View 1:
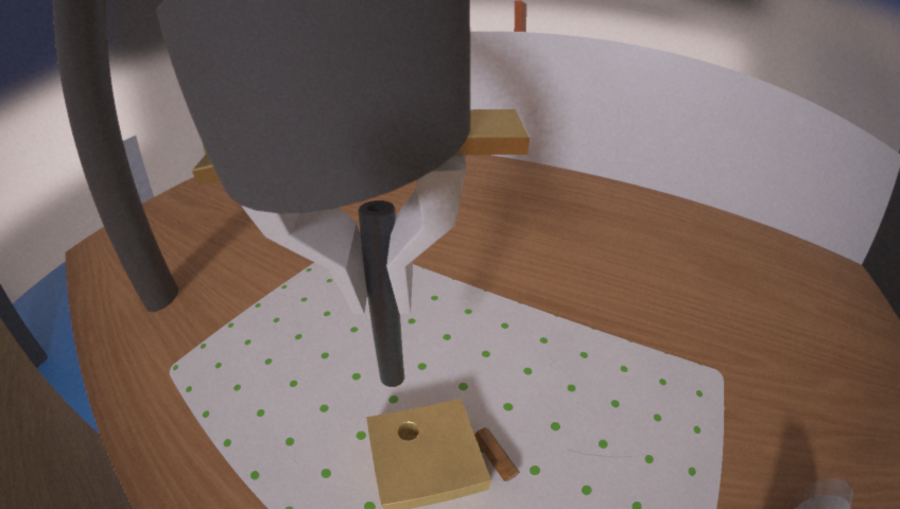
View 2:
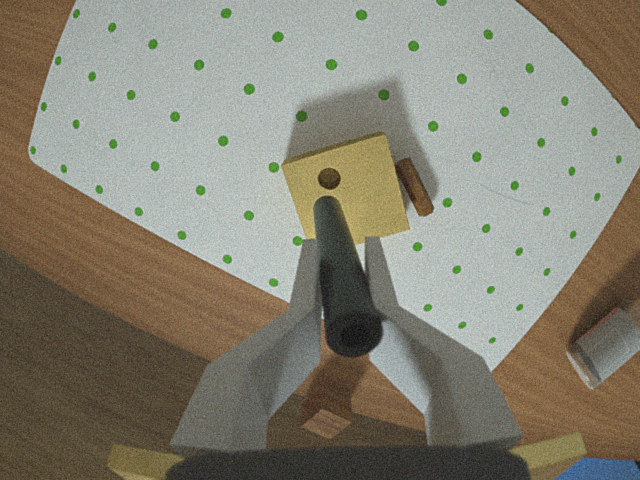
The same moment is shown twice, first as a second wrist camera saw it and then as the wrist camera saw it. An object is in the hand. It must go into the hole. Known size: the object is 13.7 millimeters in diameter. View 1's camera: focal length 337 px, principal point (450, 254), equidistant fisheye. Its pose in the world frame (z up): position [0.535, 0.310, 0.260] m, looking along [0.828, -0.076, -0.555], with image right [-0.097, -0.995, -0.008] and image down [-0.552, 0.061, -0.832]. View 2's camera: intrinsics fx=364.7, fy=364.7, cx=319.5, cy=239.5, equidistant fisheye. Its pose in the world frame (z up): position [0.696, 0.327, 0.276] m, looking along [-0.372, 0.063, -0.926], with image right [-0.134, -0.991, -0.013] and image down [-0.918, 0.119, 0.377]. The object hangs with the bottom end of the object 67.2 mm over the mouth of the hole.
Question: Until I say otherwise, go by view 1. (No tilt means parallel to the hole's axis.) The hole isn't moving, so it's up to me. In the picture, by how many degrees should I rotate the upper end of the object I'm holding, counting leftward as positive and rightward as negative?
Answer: 3.3°

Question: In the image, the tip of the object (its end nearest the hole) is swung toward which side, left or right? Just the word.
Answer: left
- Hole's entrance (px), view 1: (408, 431)
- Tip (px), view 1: (392, 377)
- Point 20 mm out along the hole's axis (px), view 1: (404, 418)
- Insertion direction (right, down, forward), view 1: [0.01, 0.83, 0.55]
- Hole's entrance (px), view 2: (329, 178)
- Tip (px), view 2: (327, 209)
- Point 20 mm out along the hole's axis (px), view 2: (329, 185)
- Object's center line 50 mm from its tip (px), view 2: (336, 250)
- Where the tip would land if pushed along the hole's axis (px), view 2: (326, 178)
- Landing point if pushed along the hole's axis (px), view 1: (405, 431)
